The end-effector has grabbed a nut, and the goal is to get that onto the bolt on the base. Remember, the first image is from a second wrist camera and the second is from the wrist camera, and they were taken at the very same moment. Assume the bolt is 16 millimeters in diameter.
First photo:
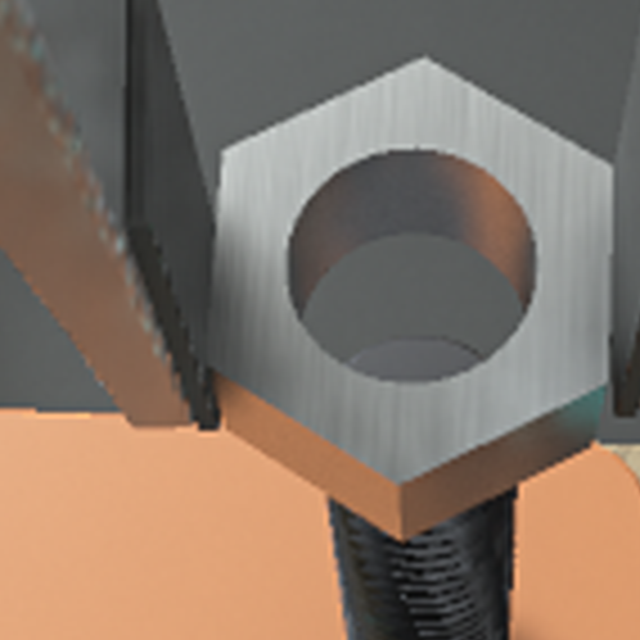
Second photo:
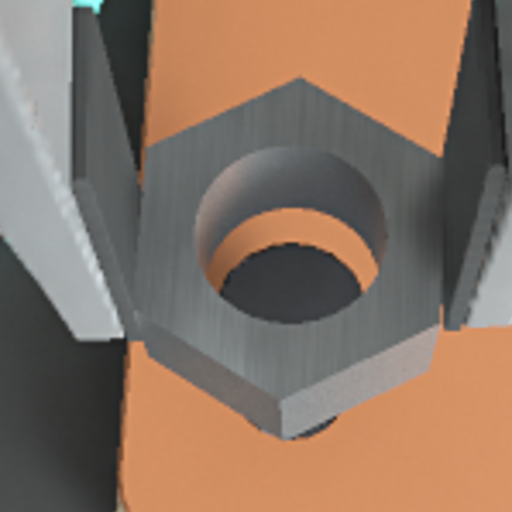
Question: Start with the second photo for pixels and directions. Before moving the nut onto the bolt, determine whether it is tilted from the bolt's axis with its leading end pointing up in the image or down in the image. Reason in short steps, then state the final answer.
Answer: Leading end at (292, 288)
10 mm back along its center line: (291, 248)
If it were straight, that would be at (292, 265)
The difference has a component of 16.7 px up in the image
At about 11.25 px/mm, that's 16.7 / 11.25 = 1.5 mm
Its rear end leans asin(1.5 / 10) = 9° that way, so its leading end points down in the image
Answer: down
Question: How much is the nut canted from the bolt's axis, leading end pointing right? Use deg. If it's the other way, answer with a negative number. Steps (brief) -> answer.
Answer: Leading end at (292, 288)
10 mm back along its center line: (291, 248)
If it were straight, that would be at (292, 265)
The difference has a component of 1.5 px left
At about 11.6 px/mm, that's 1.5 / 11.6 = 0.1 mm
Its rear end leans asin(0.1 / 10) = 1° that way, so its leading end points right
Answer: +1
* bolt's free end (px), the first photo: (418, 420)
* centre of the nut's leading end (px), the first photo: (413, 339)
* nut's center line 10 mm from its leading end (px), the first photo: (412, 285)
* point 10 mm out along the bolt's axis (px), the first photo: (414, 356)
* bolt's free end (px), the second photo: (292, 315)
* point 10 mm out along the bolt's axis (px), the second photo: (292, 295)
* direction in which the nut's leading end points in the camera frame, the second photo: [0.03, 0.30, 0.95]
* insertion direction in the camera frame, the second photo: [0.01, 0.16, 0.99]
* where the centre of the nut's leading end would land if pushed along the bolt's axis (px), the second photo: (292, 314)
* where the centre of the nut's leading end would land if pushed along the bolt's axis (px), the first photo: (418, 421)
